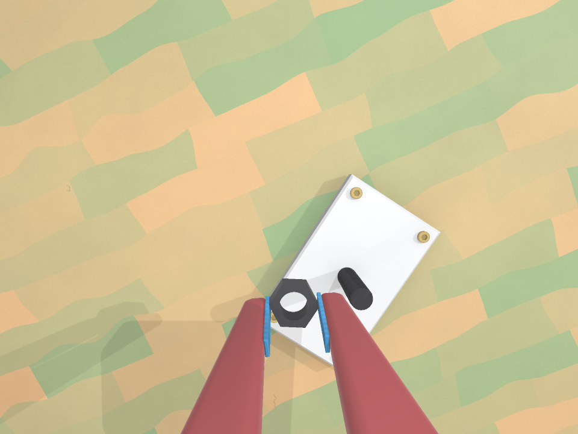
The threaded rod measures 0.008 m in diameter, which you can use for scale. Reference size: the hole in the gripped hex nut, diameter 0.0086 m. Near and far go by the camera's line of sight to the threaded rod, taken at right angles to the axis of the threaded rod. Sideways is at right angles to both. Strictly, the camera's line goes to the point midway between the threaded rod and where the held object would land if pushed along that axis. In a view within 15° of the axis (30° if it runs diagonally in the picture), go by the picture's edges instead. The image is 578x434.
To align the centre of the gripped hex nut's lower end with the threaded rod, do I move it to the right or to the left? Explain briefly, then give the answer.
Leading end at (293, 298), threaded rod at (361, 299)
Gap along the axis ≈ 7.9 mm
Pushed straight on, it lands at (292, 290)
Its miss has a component of 61.7 px to the left
Scale that way ≈ 2.99 px/mm
Offset = 61.7 / 2.99 = 20.6 mm
So: right
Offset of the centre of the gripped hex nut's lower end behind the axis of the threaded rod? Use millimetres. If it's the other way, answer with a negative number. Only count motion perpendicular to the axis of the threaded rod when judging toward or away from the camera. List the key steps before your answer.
Leading end at (293, 298), threaded rod at (361, 299)
Gap along the axis ≈ 7.9 mm
Pushed straight on, it lands at (292, 290)
Its miss has a component of 31.9 px toward the viewer
Scale that way ≈ 2.89 px/mm
Offset = 31.9 / 2.89 = 11.0 mm
So: -11.0
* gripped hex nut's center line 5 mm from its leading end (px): (293, 304)
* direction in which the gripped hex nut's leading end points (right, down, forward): [0.00, -0.12, 0.99]
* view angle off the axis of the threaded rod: 23°
